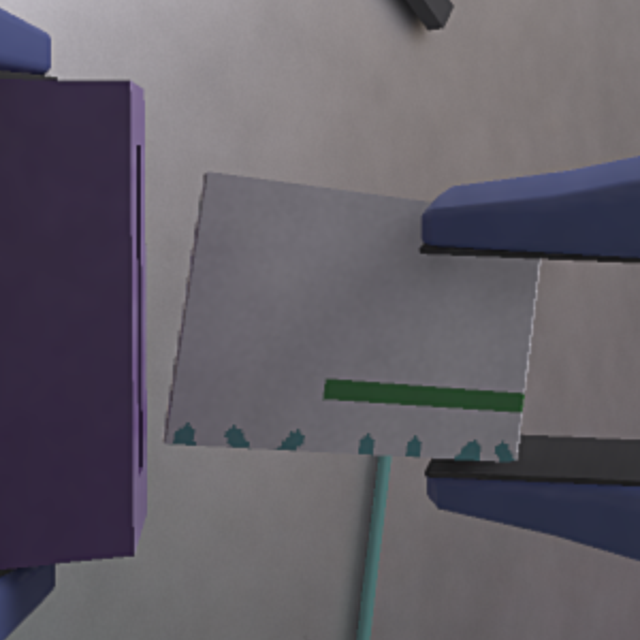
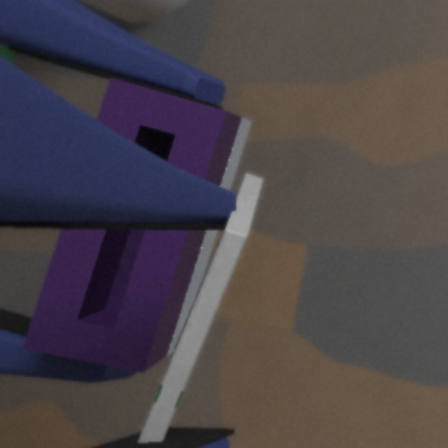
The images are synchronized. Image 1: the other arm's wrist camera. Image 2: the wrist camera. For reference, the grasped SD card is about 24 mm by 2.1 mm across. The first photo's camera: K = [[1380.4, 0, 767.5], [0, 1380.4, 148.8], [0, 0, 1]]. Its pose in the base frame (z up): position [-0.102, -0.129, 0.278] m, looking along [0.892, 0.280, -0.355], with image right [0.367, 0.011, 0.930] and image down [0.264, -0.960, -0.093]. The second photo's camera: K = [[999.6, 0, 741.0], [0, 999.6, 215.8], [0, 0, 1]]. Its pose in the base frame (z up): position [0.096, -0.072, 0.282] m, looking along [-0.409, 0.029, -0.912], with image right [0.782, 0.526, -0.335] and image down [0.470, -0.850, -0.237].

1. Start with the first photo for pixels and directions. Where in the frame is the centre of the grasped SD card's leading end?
x=183, y=305

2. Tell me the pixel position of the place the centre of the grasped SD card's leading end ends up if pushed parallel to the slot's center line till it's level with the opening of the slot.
x=150, y=306

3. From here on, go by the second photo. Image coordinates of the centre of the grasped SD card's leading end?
x=220, y=260

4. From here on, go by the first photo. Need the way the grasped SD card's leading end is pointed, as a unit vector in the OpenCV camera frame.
[-0.88, -0.15, -0.45]

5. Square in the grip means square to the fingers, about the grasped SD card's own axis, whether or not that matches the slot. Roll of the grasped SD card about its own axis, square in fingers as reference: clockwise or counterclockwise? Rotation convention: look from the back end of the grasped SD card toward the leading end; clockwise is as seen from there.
Clockwise

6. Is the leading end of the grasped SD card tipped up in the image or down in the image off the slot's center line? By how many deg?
Up, 8 degrees

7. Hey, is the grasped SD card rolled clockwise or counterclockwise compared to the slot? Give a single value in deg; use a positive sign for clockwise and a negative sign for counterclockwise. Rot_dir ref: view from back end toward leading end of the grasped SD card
5

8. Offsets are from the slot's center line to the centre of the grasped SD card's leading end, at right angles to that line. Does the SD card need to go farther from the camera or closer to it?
Closer to the camera, by 12.0 mm.

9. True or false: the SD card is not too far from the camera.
False

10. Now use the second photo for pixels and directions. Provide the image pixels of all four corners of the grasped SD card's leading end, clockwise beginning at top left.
x=246, y=172, x=263, y=178, x=194, y=345, x=177, y=341

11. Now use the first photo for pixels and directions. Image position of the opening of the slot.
x=139, y=308

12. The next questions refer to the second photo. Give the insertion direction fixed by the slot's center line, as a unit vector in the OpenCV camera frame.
[-0.32, -0.03, 0.95]

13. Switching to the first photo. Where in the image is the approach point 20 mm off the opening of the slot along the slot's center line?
x=397, y=297

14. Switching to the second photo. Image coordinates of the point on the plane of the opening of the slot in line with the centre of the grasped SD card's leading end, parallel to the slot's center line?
x=223, y=258

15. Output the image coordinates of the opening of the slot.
x=126, y=226

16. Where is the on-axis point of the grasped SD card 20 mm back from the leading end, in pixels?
x=204, y=305

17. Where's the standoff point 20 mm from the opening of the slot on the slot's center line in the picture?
x=79, y=233

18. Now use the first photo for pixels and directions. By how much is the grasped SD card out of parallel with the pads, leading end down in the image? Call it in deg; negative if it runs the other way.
-13

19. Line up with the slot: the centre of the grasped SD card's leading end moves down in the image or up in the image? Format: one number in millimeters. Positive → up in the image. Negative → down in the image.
-0.1

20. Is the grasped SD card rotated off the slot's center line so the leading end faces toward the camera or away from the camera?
Toward

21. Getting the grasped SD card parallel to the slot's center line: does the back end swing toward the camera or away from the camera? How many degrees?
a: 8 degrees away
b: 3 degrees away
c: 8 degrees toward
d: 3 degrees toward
c

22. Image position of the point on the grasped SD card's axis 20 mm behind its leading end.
x=408, y=326

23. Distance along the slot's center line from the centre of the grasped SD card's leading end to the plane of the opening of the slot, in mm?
2.7 mm

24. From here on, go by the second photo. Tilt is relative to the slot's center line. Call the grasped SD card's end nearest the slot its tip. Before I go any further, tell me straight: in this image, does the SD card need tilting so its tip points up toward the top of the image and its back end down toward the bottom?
No
